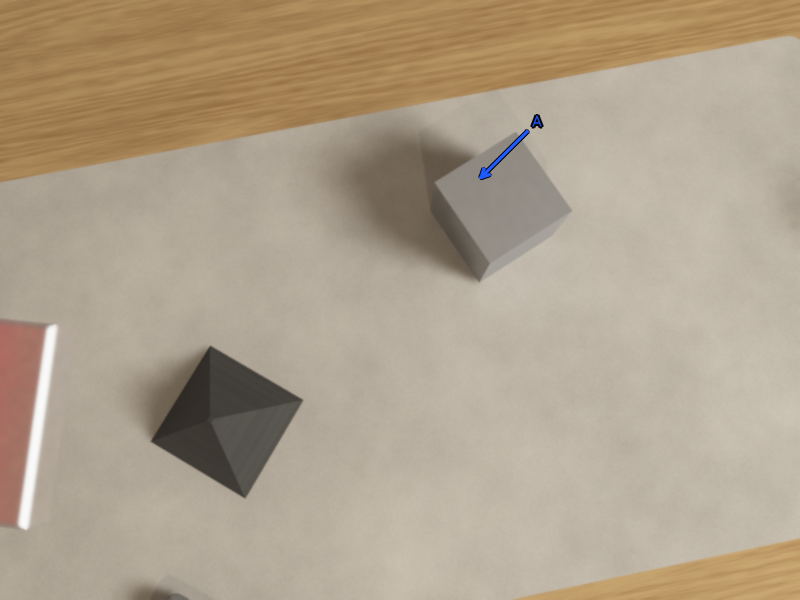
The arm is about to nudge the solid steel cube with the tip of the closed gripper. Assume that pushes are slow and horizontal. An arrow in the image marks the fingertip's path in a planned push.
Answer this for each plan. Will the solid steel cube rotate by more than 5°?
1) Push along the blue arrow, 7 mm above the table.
Yes
